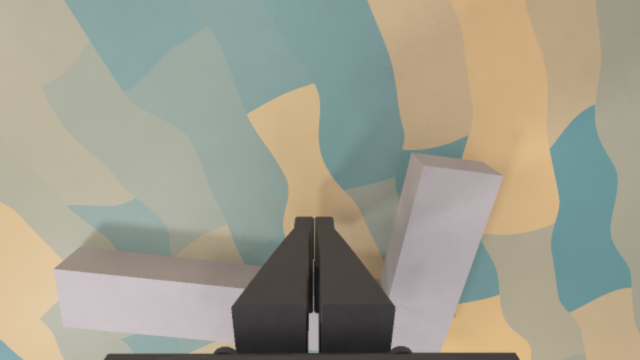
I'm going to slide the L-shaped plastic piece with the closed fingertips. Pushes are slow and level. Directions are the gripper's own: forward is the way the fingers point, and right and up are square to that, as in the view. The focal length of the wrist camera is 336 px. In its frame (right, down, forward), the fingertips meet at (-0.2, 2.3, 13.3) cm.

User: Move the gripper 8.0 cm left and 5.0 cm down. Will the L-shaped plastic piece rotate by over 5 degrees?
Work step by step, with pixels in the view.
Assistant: The push goes from (314, 237) to (134, 334).
In the view, it goes mostly left.
The center of mass is at (306, 287).
The push's line passes above the center of mass.
Pushing left, above the center of mass, turns it counterclockwise.
Answer: Yes

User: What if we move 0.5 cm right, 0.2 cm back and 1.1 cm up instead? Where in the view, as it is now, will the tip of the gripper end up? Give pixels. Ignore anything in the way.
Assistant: (327, 215)

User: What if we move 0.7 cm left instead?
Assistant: (296, 237)

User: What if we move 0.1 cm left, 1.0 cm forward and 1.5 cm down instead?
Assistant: (311, 254)
